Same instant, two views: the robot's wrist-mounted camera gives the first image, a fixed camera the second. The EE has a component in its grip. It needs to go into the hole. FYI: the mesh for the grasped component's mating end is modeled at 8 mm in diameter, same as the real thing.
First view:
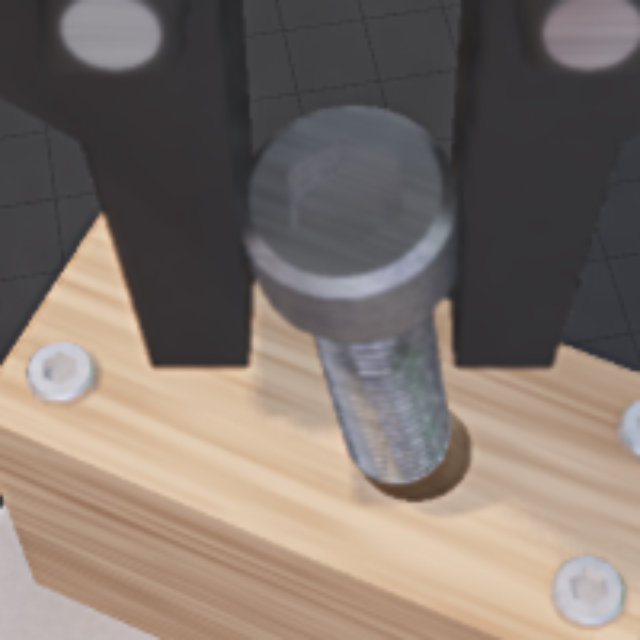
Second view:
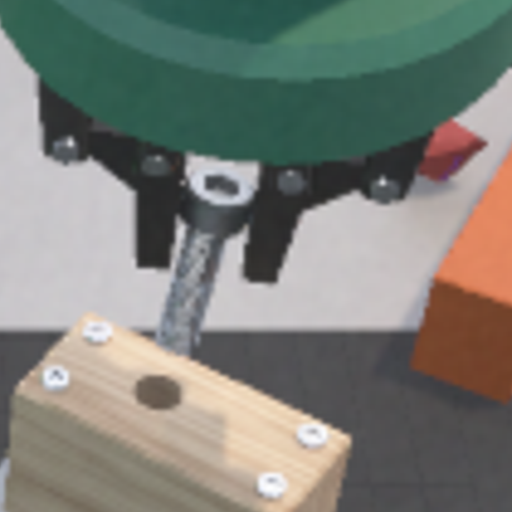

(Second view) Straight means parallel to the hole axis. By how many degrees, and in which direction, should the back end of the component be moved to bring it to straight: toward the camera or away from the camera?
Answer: 6°, toward the camera
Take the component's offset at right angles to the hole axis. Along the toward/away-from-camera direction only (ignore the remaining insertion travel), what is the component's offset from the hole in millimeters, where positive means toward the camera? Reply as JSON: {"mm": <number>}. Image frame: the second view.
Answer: {"mm": -3.9}
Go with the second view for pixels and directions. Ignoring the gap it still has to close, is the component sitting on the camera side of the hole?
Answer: No
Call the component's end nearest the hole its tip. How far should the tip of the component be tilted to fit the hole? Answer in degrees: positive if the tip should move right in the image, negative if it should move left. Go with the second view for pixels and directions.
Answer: +6°
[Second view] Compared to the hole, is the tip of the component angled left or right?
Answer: Left.
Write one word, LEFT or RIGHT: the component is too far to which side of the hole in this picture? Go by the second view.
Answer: RIGHT
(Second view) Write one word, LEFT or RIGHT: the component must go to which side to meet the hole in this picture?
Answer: LEFT
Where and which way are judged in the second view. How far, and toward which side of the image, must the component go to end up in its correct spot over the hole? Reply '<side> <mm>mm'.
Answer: left 1.6mm
